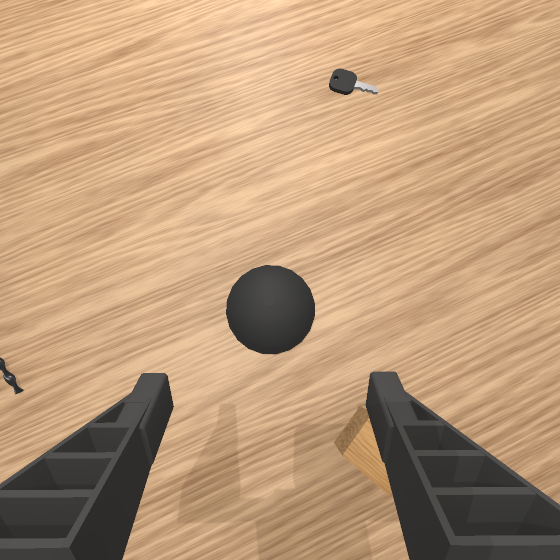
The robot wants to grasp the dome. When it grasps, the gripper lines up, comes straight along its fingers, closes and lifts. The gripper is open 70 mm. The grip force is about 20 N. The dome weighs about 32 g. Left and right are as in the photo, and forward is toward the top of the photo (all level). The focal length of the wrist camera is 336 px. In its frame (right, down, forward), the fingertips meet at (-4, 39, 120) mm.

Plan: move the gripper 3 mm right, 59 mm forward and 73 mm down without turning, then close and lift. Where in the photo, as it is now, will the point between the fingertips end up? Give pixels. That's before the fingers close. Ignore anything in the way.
(278, 279)

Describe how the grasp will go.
It slips out of the fingers as they lift.
